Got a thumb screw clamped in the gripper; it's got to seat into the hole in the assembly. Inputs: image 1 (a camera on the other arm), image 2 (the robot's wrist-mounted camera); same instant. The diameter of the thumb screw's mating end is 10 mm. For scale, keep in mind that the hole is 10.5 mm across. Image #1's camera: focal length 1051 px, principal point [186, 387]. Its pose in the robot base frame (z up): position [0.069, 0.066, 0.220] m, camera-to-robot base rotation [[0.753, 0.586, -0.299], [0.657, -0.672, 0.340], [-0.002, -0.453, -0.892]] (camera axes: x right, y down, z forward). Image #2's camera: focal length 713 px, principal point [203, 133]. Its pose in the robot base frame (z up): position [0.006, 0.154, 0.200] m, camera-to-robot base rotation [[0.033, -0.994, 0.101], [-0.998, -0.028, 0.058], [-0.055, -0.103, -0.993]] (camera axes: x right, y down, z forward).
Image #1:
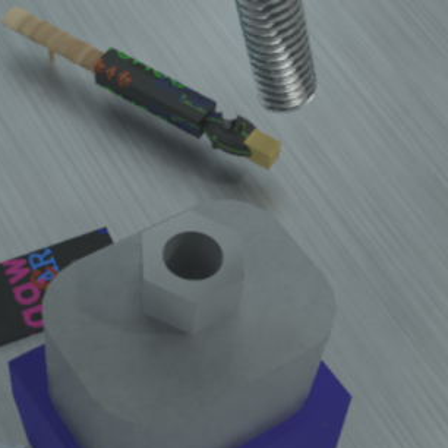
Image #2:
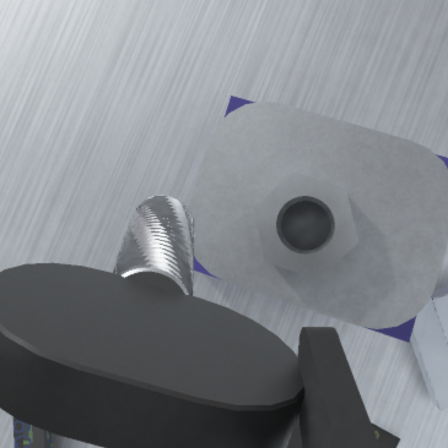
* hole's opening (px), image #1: [192, 255]
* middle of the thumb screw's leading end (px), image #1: [287, 93]
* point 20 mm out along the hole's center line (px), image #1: [203, 177]
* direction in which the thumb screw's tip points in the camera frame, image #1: [0.23, 0.53, 0.81]
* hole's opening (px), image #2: [305, 225]
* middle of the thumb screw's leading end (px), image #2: [162, 224]
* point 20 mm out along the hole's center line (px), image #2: [305, 224]
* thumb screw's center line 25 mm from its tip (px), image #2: [152, 281]
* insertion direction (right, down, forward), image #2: [0.14, 0.13, 0.98]
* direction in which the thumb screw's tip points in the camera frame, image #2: [-0.01, -0.15, 0.99]
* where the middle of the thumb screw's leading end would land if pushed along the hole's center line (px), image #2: [186, 225]
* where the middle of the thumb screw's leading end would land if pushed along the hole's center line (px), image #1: [268, 183]

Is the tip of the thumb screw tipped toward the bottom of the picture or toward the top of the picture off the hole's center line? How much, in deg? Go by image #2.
16° up

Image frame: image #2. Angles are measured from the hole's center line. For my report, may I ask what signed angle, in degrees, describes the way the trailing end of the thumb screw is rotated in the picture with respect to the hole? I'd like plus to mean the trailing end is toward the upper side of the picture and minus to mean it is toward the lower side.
-16°

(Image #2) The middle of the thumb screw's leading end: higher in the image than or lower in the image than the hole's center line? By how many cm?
0.00 cm

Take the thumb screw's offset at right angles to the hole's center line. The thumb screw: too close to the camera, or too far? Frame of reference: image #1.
Too far
